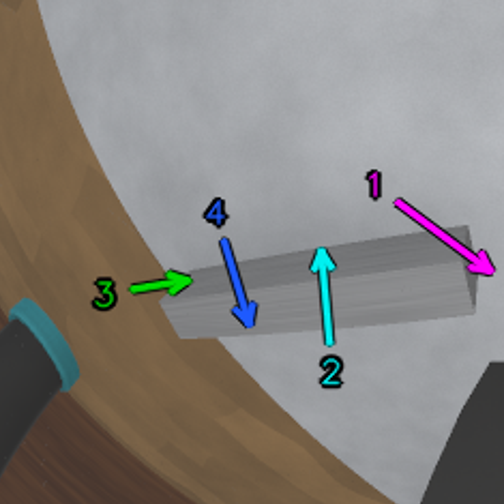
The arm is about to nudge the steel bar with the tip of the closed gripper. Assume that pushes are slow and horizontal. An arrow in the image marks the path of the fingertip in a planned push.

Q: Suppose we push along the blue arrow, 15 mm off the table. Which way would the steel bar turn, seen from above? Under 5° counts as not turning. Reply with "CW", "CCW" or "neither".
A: CCW
